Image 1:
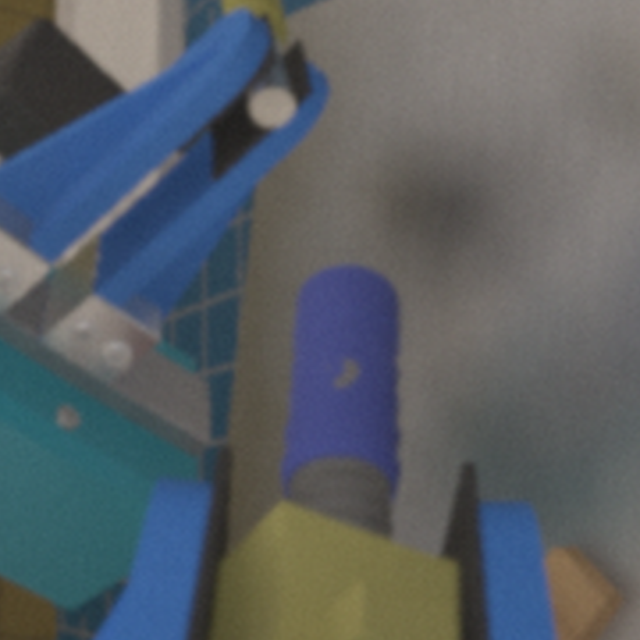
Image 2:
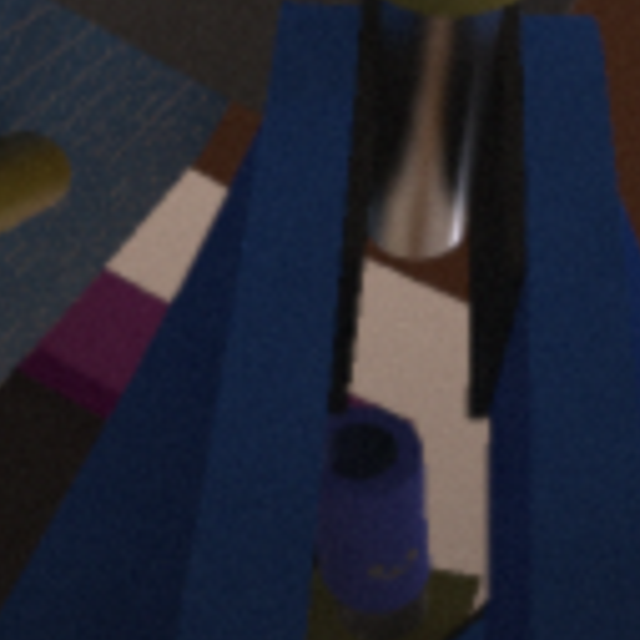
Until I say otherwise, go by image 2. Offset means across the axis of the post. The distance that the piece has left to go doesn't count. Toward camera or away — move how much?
3.4 mm toward the camera.
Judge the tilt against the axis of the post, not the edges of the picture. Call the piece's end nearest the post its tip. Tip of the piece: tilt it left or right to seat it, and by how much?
Right by 6°
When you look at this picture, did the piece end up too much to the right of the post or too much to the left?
left
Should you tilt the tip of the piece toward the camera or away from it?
toward
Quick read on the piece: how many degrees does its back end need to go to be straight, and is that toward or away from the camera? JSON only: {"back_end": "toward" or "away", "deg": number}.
{"back_end": "away", "deg": 8}
